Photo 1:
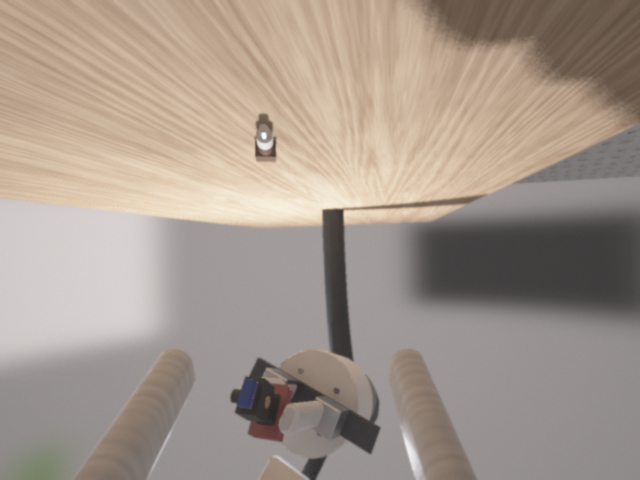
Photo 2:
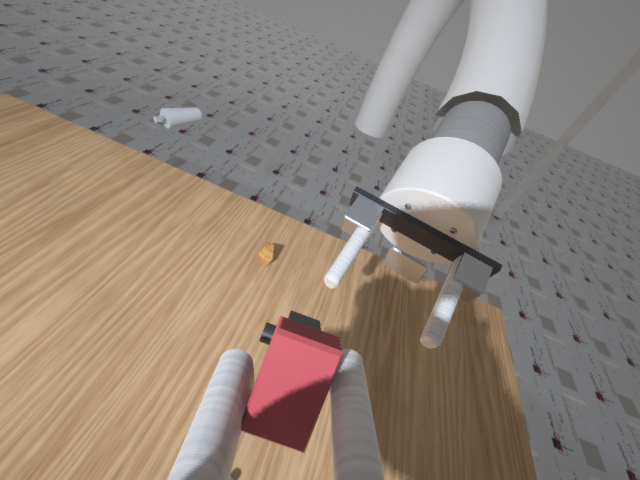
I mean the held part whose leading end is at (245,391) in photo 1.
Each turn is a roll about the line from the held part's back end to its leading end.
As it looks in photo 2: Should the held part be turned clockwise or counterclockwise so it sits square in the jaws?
Counterclockwise
